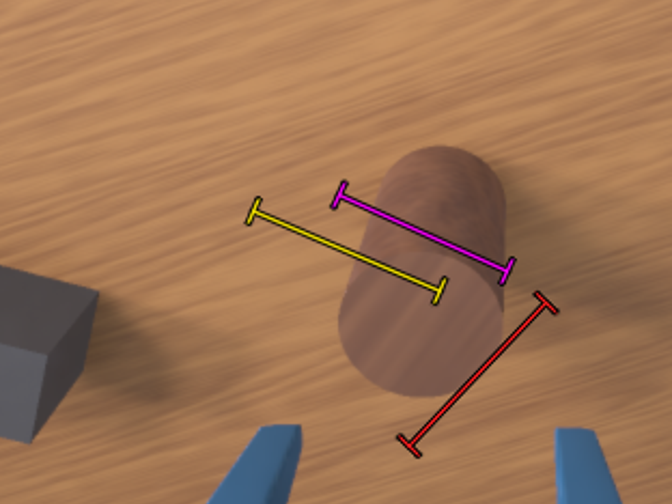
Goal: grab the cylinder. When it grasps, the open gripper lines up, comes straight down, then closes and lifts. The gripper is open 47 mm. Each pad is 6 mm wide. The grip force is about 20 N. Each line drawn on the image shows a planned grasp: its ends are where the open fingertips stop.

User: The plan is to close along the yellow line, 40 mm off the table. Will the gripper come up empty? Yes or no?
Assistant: Yes
